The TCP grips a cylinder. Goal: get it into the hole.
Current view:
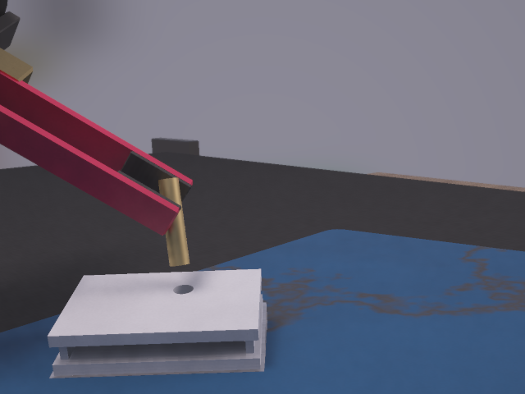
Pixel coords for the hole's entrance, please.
x=183, y=289
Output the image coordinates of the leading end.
x=179, y=264
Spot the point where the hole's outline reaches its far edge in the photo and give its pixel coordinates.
x=182, y=284
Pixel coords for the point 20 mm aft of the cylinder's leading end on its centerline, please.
x=172, y=213
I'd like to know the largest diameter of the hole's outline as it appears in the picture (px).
21
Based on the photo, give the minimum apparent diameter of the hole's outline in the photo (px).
9
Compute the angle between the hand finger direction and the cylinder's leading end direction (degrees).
52
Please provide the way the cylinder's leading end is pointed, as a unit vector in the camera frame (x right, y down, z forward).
[0.13, 0.99, -0.01]
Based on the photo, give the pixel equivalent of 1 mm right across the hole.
2.5
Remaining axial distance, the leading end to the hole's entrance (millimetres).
11.3 mm
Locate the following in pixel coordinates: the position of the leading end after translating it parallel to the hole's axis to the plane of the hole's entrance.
x=182, y=290
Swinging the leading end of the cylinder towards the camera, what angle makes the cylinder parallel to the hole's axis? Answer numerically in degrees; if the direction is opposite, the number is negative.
-20
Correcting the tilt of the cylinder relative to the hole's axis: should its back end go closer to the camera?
Yes
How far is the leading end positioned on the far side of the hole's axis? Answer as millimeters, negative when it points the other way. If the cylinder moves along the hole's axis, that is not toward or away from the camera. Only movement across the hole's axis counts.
-1.2
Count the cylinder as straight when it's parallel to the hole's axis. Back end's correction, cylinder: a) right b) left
a
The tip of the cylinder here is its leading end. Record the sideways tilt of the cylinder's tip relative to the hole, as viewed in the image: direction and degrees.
Right, 2°
